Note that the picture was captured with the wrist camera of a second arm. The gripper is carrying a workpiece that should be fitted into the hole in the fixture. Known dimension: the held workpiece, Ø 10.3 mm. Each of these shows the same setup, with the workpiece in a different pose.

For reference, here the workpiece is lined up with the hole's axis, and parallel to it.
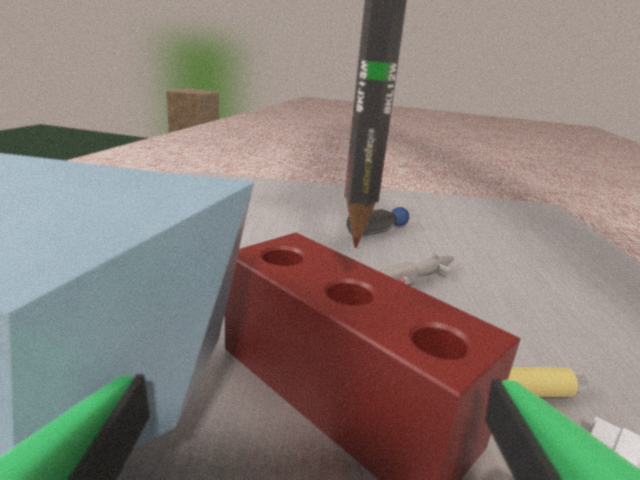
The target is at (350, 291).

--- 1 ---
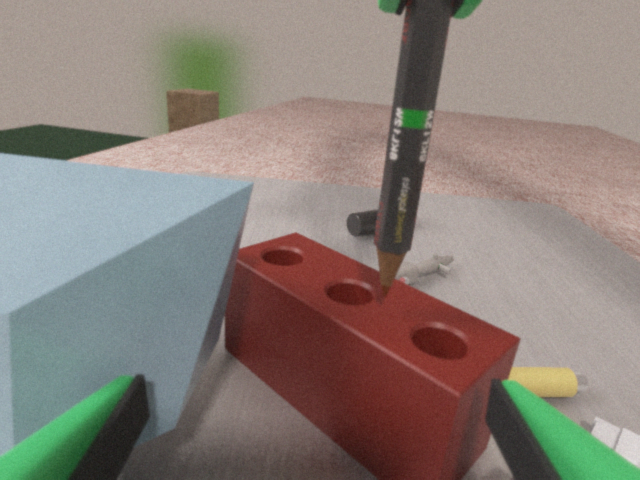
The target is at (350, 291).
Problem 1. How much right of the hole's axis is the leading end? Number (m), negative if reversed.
0.010

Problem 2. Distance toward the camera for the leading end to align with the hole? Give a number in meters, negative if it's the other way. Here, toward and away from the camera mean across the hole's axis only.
-0.009

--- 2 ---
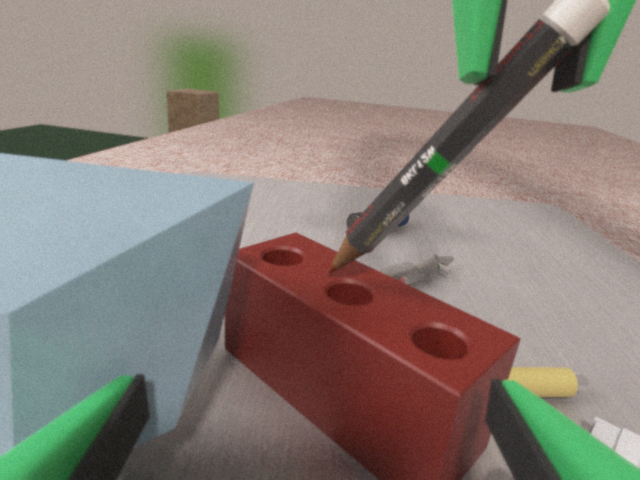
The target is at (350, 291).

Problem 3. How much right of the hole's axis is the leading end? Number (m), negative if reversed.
-0.007

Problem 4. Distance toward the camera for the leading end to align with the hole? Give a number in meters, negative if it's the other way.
0.006

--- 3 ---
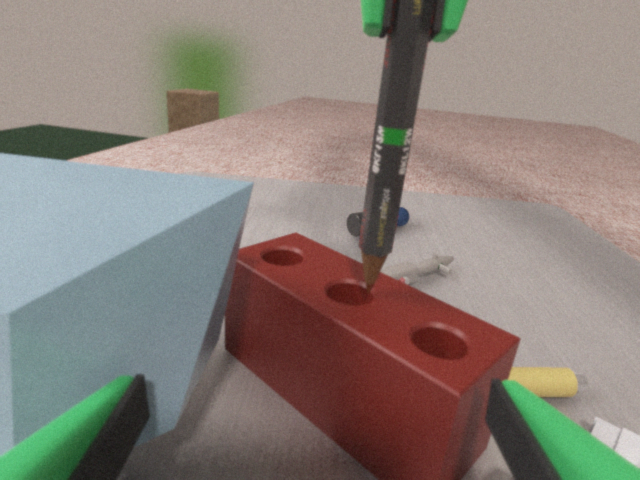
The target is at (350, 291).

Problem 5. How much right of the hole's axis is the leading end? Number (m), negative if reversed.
0.006

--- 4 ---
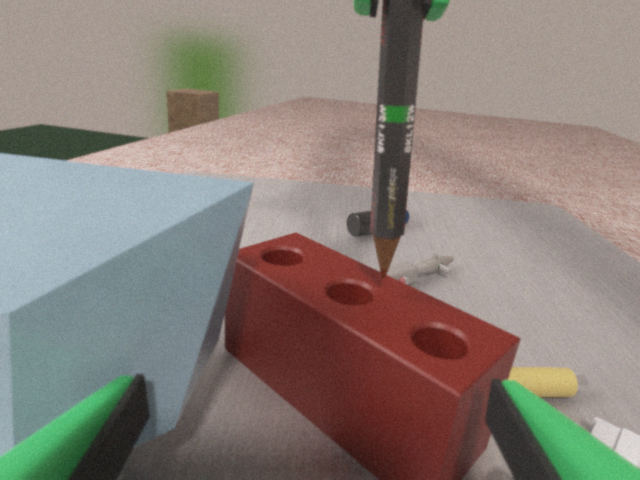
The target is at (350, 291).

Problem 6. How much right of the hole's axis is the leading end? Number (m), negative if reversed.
0.010

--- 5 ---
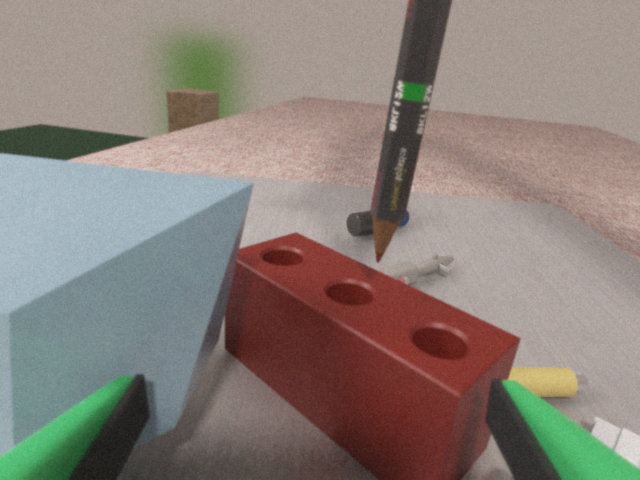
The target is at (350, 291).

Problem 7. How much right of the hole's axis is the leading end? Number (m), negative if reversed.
0.007

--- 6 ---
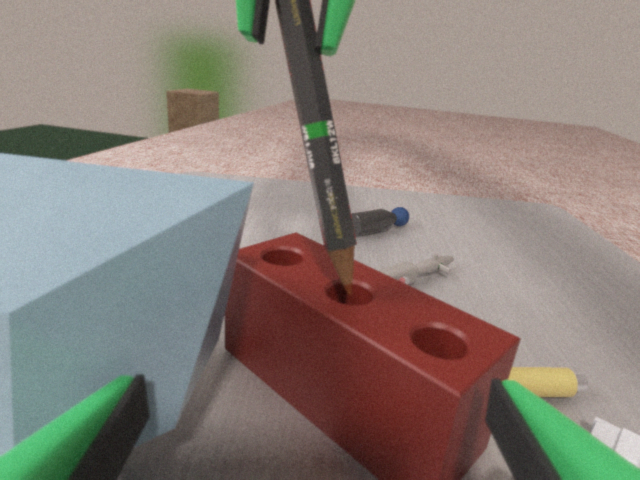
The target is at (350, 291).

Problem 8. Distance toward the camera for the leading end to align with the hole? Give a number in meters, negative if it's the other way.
-0.004

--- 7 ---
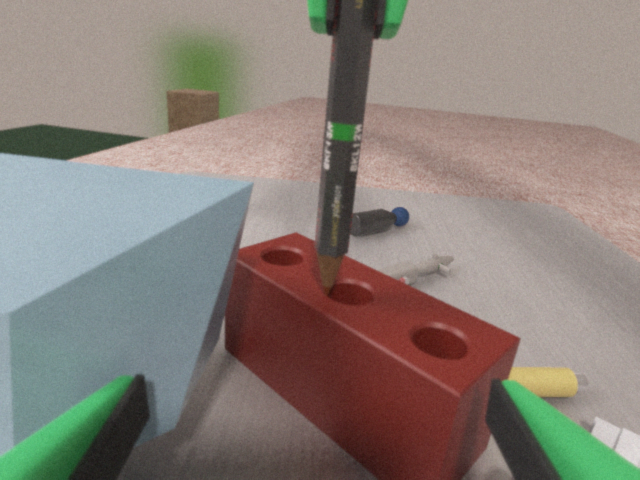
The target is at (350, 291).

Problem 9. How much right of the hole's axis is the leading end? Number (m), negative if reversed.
-0.007

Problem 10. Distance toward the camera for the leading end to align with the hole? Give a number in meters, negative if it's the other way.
-0.004
